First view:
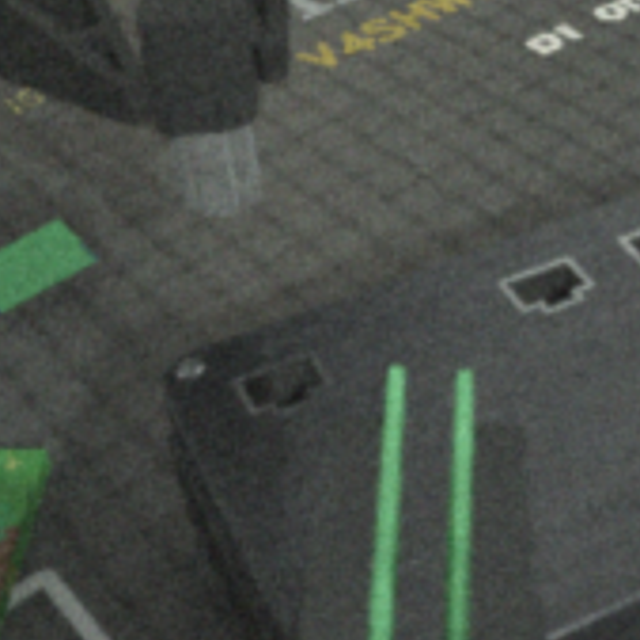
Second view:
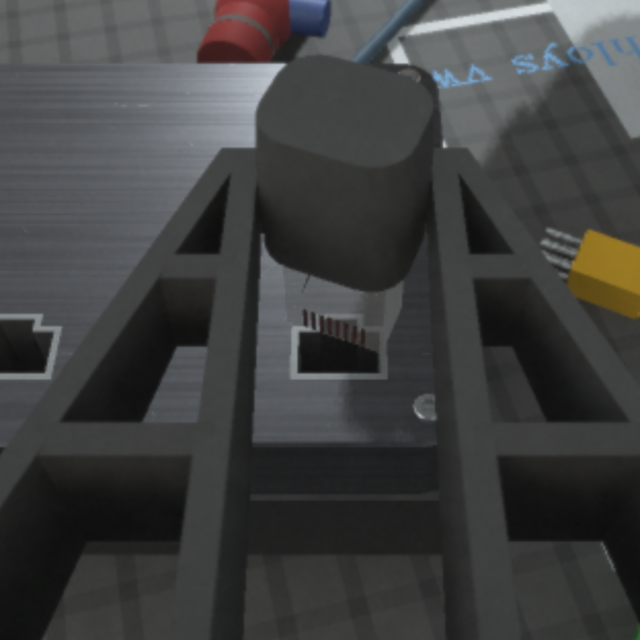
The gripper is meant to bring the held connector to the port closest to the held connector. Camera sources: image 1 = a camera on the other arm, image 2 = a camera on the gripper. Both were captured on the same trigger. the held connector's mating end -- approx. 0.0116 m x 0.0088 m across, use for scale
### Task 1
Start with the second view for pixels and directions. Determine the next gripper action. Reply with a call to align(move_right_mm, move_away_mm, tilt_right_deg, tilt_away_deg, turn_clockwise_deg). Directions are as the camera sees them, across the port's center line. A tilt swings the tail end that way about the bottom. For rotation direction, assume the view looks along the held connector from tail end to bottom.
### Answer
align(-0.8, 13.1, 0, 1, -22)
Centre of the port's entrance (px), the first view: (282, 382)
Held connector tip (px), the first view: (223, 195)
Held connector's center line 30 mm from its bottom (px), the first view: (192, 23)
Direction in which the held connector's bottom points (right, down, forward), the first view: [0.01, 0.73, 0.69]
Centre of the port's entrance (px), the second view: (338, 352)
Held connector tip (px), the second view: (344, 315)
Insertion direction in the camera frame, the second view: [0.00, 0.62, 0.78]
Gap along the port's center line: 29.1 mm
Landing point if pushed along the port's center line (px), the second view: (344, 432)
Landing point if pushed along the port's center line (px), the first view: (249, 336)
